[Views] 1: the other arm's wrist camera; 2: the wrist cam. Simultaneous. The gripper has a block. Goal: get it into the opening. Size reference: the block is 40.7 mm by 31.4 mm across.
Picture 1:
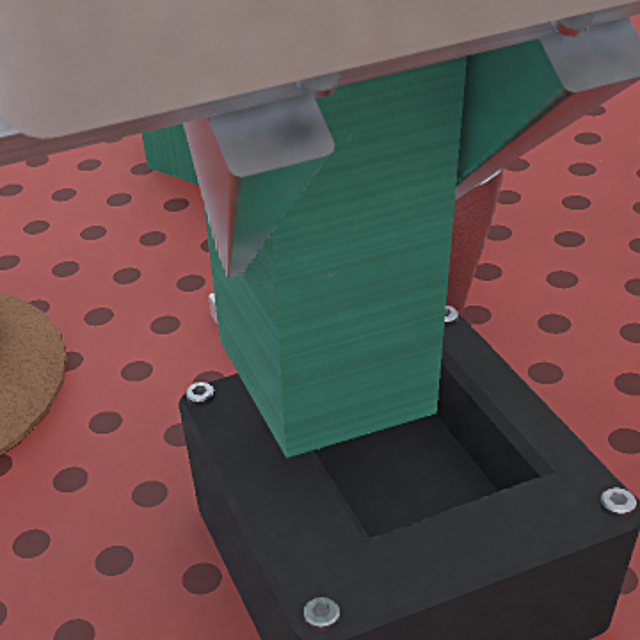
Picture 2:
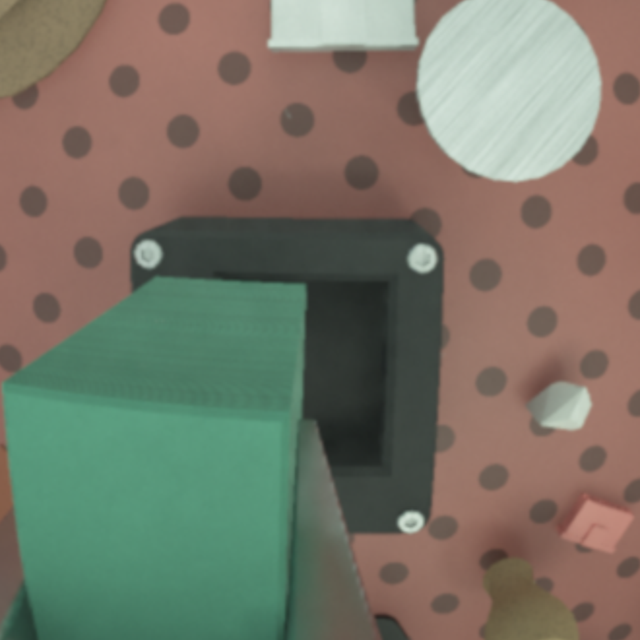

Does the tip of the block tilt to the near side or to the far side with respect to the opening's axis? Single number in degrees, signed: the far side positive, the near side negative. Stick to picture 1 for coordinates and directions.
-1.4
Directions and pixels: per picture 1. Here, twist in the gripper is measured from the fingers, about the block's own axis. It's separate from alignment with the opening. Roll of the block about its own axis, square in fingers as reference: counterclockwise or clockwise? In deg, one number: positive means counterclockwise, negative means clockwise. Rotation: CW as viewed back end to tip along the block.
-1.6
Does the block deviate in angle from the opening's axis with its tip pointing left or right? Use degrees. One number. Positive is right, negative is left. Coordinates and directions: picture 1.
-0.9
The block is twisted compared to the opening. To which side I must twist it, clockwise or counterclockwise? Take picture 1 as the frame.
Counterclockwise
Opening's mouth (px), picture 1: (401, 427)
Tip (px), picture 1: (322, 378)
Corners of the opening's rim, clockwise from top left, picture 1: (277, 389), (428, 340), (541, 469), (369, 531)
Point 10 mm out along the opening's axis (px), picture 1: (402, 392)
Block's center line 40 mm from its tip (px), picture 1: (317, 200)
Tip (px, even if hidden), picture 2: (229, 372)
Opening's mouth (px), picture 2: (304, 380)
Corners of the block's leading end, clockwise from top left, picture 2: (161, 280), (301, 287), (296, 458), (162, 448)
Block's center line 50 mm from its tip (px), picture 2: (183, 477)
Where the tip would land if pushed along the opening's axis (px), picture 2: (238, 352)
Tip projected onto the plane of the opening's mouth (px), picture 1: (324, 430)
